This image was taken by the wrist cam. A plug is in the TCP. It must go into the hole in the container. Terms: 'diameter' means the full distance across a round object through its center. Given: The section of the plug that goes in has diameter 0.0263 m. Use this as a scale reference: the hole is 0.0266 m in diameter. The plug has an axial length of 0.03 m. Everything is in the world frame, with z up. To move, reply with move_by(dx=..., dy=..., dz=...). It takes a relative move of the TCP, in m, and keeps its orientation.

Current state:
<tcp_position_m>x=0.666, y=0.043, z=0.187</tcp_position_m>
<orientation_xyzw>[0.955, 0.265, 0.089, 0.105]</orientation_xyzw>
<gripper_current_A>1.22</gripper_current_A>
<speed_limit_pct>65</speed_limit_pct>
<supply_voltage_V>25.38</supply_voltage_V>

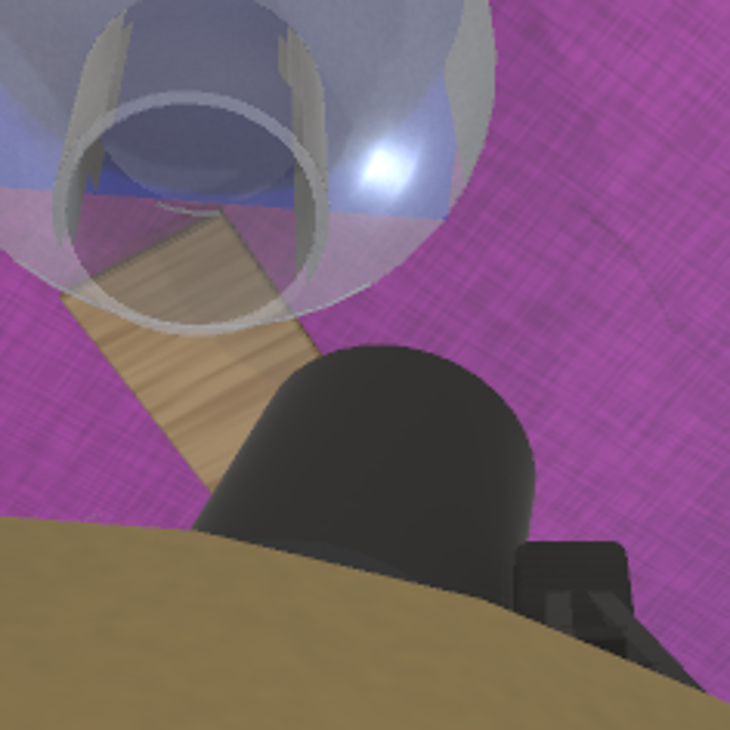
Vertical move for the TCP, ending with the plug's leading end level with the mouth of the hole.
move_by(dx=0.000, dy=0.000, dz=-0.047)
